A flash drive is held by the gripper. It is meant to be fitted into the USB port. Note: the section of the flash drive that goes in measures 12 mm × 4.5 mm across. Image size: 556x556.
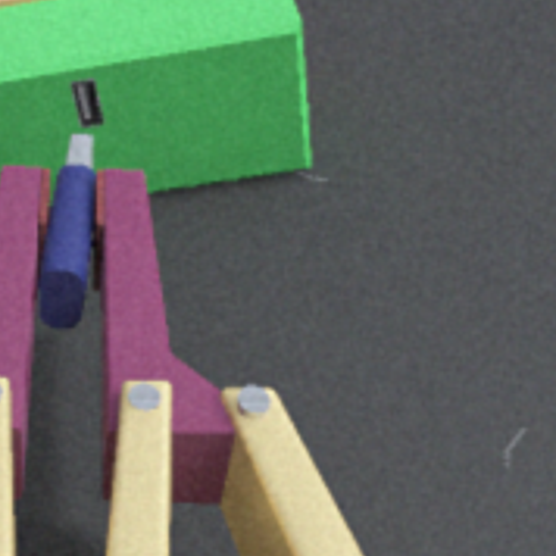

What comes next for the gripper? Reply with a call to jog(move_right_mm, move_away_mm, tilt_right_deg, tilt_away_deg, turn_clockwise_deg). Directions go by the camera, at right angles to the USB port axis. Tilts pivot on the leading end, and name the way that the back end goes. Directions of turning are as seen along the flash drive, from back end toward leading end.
jog(1.2, 4.3, 4, 4, -13)

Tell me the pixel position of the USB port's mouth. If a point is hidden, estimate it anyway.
(87, 103)

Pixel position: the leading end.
(81, 158)

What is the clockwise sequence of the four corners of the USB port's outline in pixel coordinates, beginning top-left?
(71, 83), (93, 79), (103, 123), (82, 126)

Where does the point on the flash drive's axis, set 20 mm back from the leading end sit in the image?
(72, 216)

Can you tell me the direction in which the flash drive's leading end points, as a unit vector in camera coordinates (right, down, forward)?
[0.07, -0.53, 0.85]

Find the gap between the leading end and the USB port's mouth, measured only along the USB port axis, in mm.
27.1

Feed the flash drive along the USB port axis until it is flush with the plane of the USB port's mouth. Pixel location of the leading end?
(82, 88)
